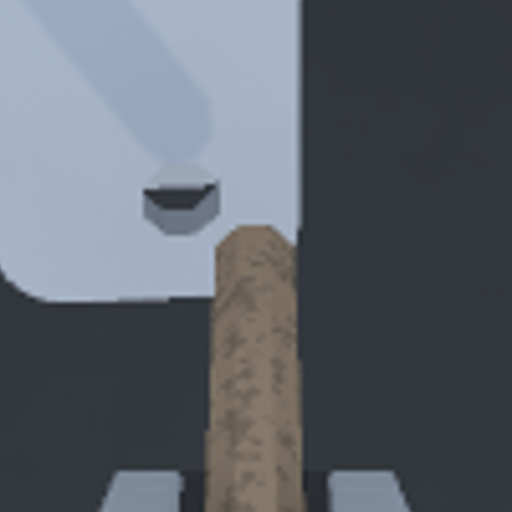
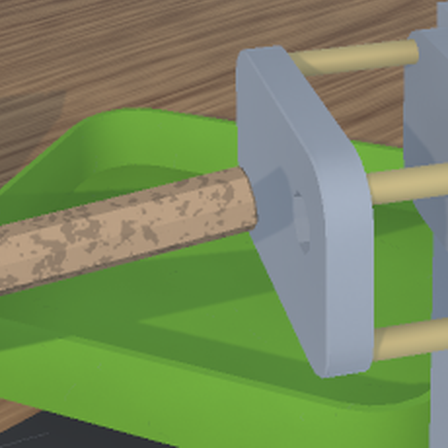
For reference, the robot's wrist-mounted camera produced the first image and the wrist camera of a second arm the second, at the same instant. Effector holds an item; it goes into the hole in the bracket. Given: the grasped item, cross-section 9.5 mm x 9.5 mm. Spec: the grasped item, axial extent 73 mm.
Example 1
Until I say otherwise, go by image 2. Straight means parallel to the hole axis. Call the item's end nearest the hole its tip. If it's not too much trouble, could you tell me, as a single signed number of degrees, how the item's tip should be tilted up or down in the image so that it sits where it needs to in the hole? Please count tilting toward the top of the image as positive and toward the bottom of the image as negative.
-6°
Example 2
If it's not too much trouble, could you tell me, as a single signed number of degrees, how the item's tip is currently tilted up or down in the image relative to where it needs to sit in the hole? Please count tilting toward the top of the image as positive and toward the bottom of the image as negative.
+6°
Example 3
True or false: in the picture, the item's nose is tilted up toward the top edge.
True
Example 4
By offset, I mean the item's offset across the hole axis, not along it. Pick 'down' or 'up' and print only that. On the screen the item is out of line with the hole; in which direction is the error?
up
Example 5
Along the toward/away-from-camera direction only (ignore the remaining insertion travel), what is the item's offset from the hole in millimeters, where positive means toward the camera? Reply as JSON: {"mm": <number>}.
{"mm": 7.6}
